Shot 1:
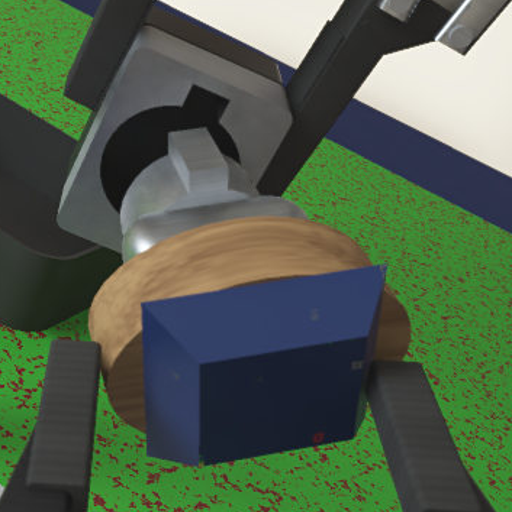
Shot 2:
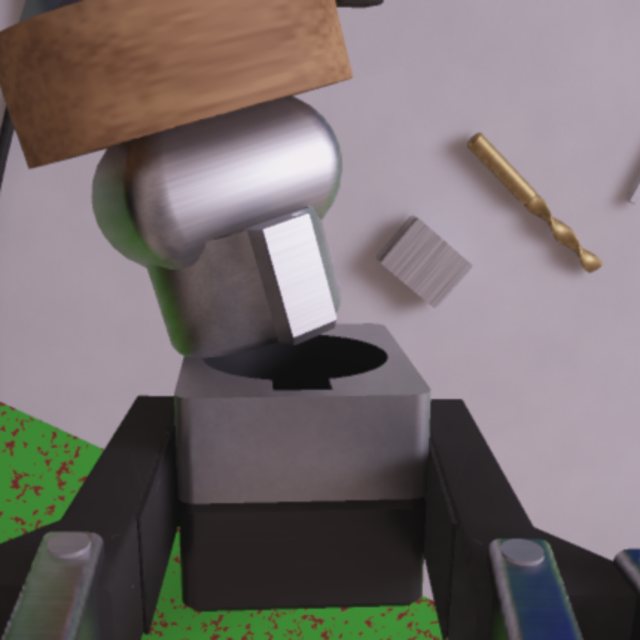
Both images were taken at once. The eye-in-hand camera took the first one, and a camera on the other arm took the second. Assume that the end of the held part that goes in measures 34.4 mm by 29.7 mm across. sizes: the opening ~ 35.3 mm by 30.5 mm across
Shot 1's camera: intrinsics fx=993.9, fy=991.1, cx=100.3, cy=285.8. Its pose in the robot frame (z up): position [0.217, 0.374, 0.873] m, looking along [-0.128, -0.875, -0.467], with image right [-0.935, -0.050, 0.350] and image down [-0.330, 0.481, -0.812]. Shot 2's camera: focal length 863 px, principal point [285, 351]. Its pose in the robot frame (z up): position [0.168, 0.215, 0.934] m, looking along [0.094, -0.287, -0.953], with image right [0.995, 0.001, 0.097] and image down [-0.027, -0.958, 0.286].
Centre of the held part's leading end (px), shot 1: [185, 207]
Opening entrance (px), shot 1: [170, 172]
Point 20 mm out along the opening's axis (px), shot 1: [169, 213]
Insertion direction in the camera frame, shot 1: [0.06, -0.51, 0.86]
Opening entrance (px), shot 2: [295, 354]
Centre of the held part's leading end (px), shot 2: [258, 326]
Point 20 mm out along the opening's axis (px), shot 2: [295, 232]
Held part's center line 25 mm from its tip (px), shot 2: [216, 180]
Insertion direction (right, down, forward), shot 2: [0.00, 0.97, 0.25]
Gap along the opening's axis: 4 mm
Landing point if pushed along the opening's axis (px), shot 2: [258, 348]
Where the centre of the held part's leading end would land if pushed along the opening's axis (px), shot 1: [185, 199]

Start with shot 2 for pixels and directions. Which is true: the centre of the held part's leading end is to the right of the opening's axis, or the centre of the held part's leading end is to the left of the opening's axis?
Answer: Left

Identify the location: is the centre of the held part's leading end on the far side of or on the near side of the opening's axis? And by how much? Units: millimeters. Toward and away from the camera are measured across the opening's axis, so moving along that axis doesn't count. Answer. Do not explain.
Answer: Far side, 4 mm

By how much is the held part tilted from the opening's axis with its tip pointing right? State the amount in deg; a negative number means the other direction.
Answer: 15

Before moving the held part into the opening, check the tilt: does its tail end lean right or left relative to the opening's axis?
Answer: Left

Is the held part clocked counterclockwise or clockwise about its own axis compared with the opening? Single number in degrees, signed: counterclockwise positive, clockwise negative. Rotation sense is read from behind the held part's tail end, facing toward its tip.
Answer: 27

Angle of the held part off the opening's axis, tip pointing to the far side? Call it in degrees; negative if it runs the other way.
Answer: 1

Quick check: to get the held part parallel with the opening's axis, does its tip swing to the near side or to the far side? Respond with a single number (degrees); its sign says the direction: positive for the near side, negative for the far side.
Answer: 1
